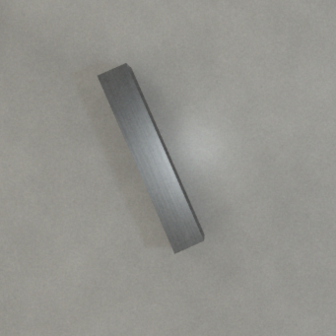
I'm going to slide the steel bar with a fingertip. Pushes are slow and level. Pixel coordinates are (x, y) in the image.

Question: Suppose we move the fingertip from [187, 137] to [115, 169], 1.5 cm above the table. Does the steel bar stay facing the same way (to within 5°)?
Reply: No
